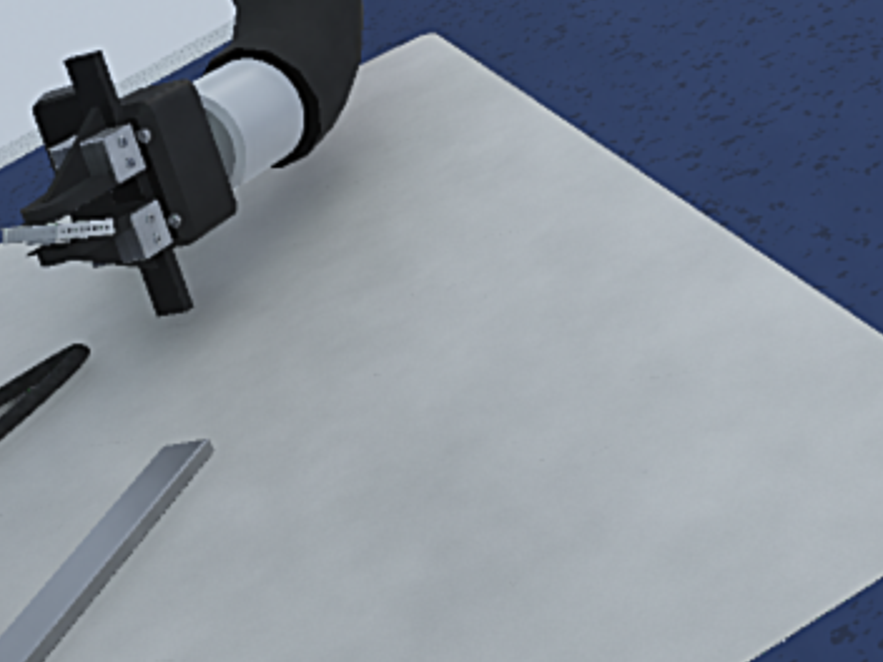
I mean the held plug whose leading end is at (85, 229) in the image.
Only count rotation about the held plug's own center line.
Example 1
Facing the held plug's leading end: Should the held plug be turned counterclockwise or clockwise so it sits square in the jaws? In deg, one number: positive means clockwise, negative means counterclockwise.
-18.8

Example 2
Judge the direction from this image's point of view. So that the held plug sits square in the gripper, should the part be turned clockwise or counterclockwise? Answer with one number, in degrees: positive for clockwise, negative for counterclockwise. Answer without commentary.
-18.8

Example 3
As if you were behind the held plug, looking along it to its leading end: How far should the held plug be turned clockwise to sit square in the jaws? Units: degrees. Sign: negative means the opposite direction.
18.8

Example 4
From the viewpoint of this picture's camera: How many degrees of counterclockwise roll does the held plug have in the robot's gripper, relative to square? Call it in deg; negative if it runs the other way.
-18.8
